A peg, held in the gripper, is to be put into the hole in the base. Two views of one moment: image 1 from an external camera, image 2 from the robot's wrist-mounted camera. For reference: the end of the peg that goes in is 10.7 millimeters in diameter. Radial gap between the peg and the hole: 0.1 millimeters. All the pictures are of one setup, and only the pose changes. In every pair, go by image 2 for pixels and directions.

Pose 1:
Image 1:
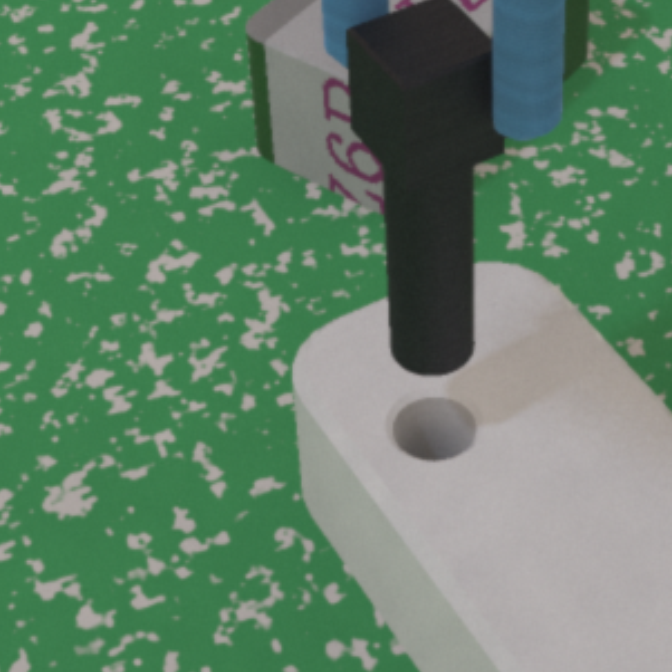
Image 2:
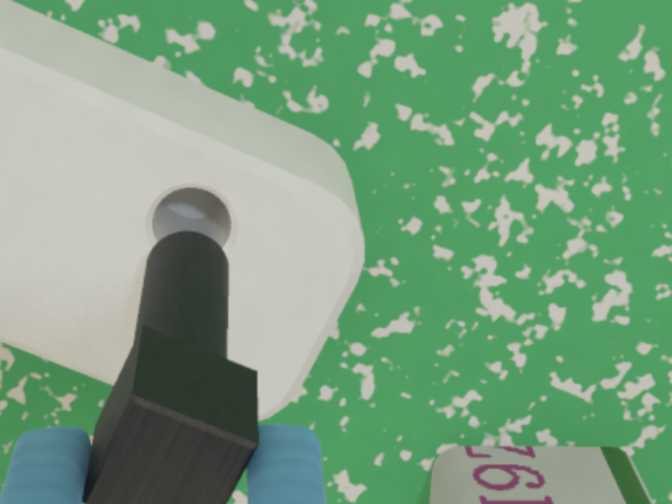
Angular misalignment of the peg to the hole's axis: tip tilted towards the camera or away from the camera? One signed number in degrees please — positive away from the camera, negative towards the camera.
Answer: 0
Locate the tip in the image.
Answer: [187, 269]
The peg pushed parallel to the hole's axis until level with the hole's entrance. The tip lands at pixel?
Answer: [191, 227]
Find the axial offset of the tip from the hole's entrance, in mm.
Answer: 14.5

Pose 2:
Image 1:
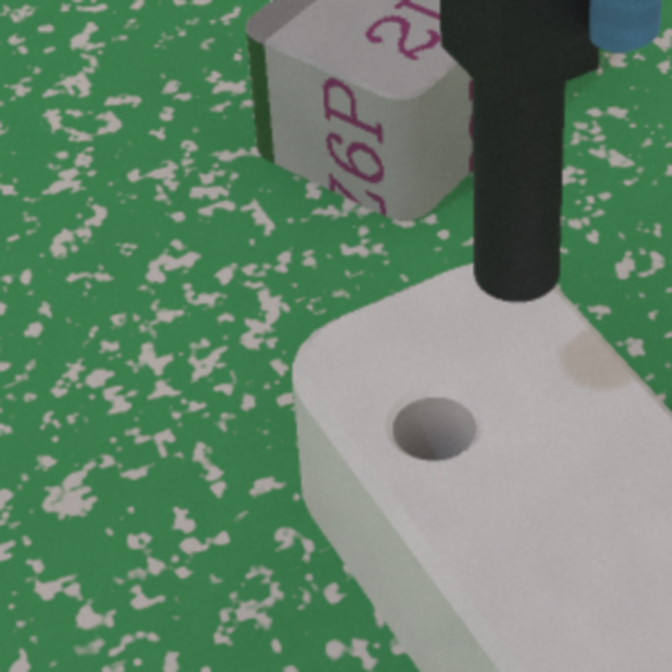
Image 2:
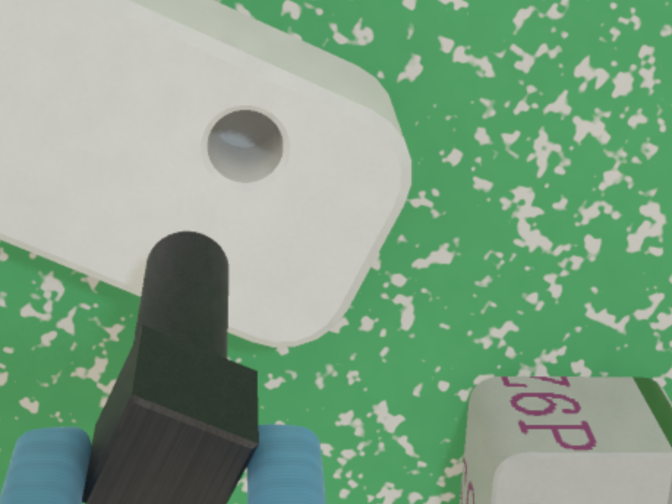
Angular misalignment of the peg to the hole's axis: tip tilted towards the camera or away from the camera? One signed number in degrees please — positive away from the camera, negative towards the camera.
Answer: 0
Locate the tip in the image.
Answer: [187, 269]
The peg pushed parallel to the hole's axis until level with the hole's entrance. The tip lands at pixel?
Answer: [194, 200]
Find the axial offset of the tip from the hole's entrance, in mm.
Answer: 24.9

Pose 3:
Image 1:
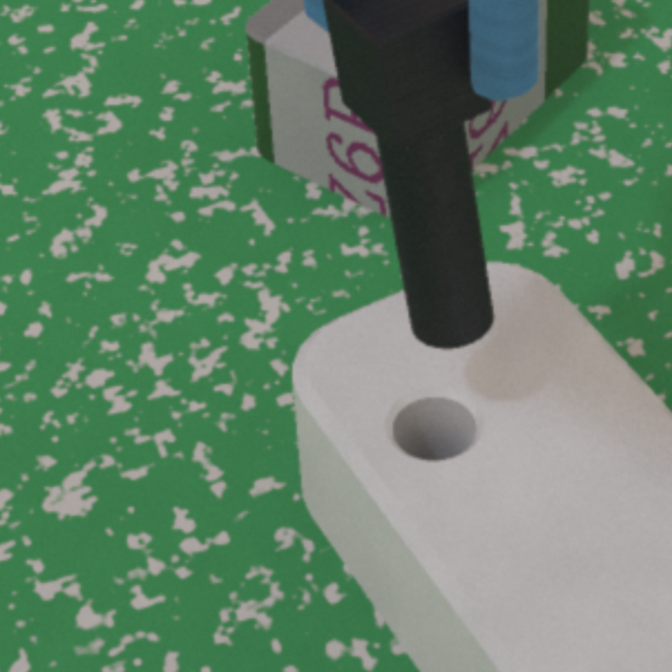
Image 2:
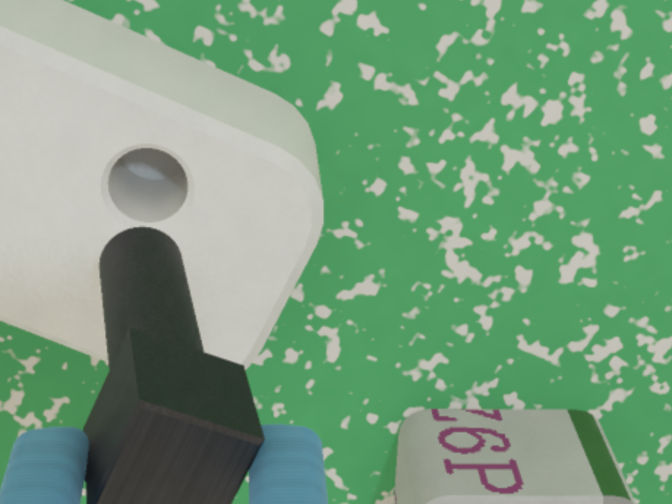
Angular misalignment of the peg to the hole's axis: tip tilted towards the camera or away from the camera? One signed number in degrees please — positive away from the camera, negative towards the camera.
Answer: +2
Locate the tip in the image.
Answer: [141, 265]
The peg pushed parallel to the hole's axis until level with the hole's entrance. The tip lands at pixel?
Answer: [148, 218]
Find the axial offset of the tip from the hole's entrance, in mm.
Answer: 15.2

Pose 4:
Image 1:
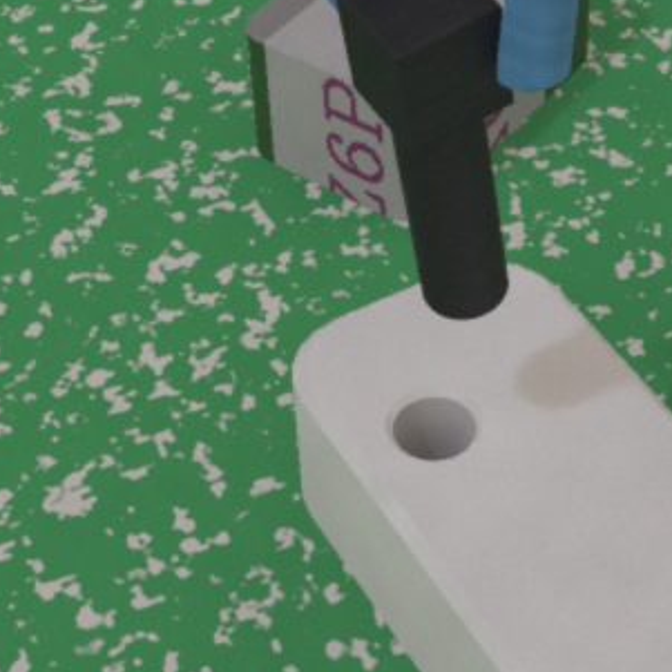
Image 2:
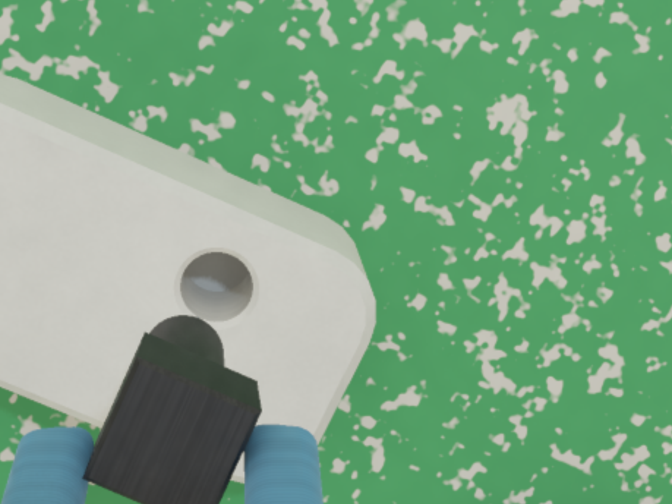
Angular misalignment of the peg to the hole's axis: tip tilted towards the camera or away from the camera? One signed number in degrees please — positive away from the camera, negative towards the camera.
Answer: +9
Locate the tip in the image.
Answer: [183, 355]
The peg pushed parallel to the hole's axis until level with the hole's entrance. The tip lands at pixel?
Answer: [189, 297]
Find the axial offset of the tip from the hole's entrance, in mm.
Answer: 26.1

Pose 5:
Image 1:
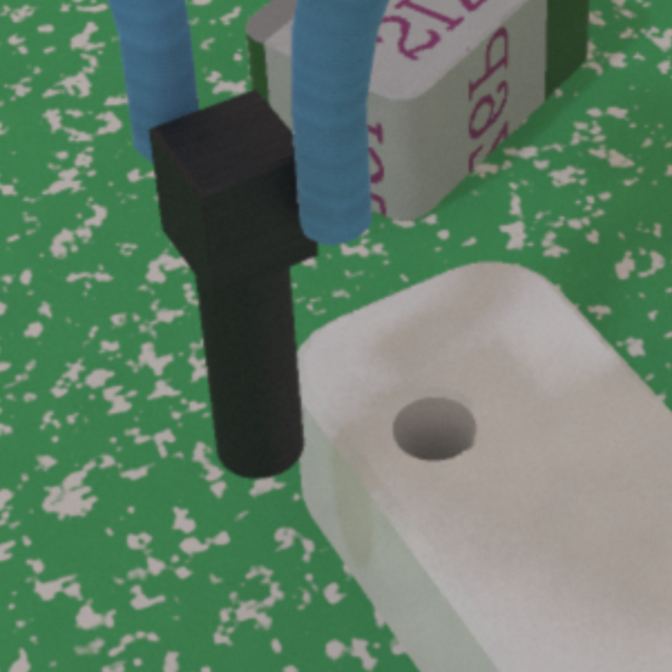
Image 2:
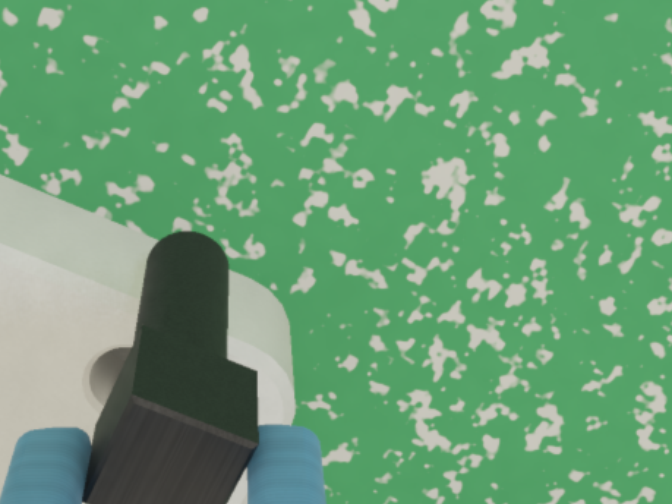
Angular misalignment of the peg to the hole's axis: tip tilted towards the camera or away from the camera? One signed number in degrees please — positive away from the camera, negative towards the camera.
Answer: 0
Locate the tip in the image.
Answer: [187, 269]
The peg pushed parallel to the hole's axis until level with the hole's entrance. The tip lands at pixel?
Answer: [190, 235]
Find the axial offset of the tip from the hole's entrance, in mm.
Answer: 11.5
